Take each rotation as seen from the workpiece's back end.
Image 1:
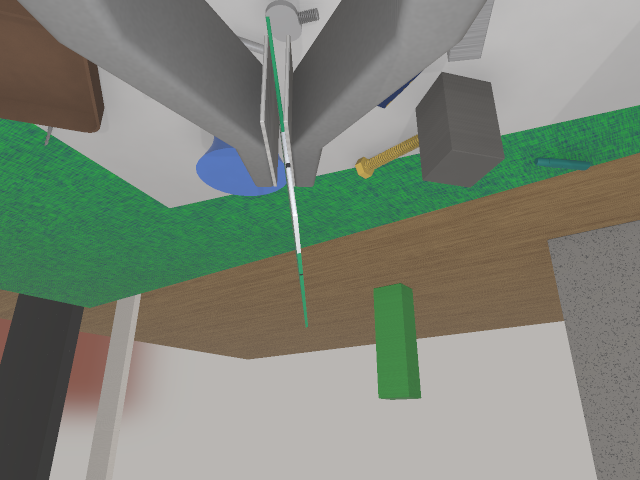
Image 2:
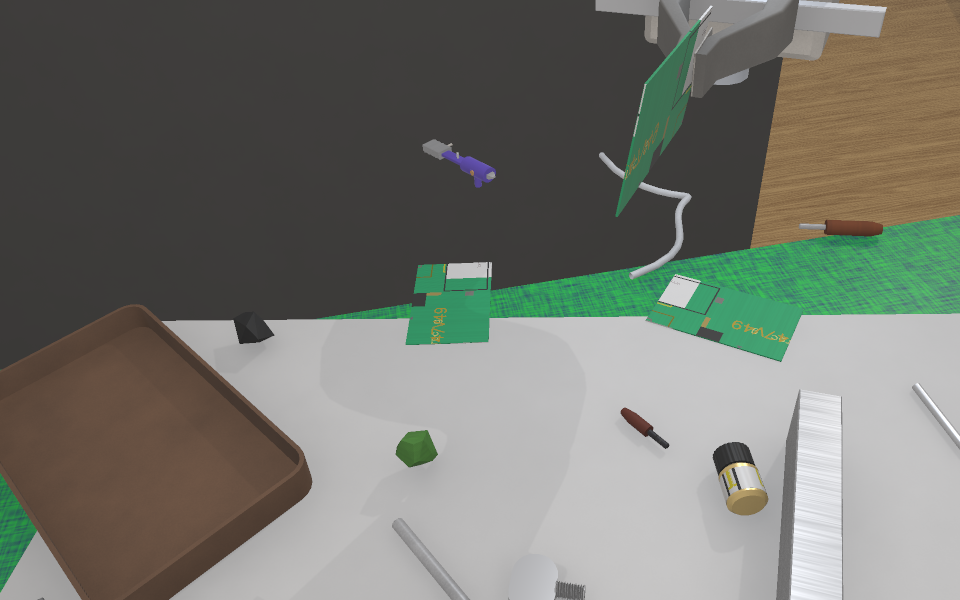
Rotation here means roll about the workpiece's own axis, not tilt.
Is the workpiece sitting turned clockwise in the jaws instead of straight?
No
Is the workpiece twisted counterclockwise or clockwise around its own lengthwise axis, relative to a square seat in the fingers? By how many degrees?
Counterclockwise, 8°
